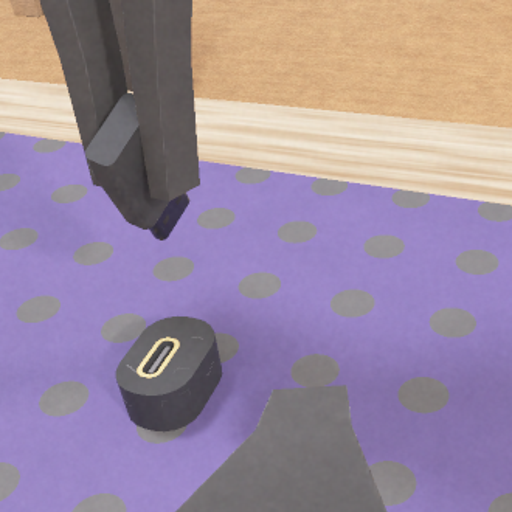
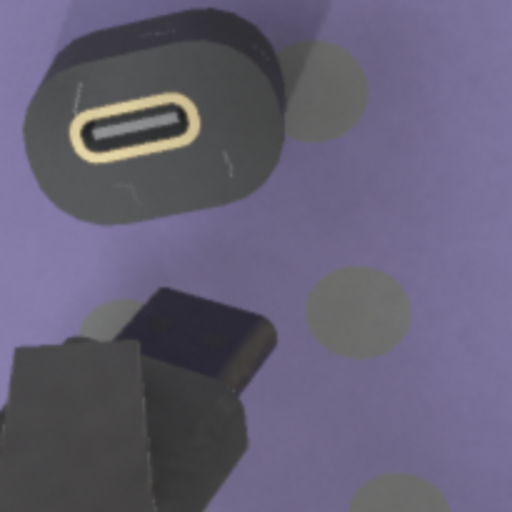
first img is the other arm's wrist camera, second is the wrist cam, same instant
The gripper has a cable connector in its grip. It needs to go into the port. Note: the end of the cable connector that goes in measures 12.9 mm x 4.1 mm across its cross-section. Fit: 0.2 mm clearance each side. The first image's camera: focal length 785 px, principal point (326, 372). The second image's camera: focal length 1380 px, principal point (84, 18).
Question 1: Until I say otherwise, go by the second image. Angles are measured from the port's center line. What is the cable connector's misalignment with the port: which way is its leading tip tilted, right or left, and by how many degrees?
Right, 22 degrees

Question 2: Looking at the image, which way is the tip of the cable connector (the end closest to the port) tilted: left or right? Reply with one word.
right

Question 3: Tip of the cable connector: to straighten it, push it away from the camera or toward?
Away

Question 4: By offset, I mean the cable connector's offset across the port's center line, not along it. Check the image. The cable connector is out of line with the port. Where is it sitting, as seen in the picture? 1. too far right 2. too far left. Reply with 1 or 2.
1

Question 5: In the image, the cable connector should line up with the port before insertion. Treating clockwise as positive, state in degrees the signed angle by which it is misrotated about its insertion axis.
+12°

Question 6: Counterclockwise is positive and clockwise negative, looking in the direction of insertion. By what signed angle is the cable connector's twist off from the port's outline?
-12°

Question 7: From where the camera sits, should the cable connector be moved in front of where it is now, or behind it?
in front
